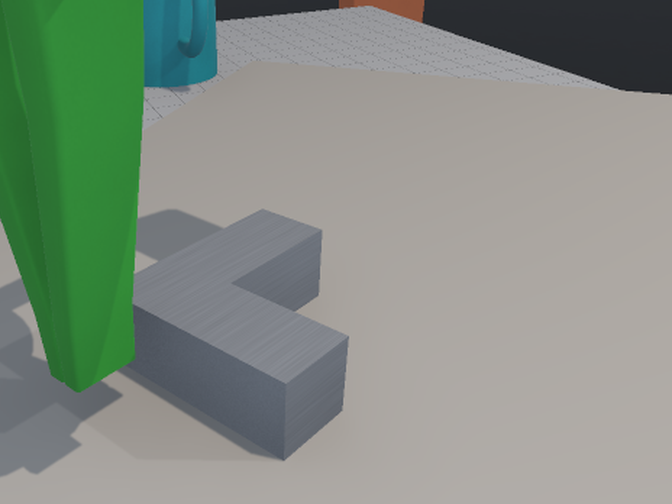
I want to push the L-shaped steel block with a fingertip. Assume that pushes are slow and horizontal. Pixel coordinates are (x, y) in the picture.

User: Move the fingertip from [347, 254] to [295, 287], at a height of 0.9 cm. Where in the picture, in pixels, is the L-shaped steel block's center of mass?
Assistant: [232, 317]

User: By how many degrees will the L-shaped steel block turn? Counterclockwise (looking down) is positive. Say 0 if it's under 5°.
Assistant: 0
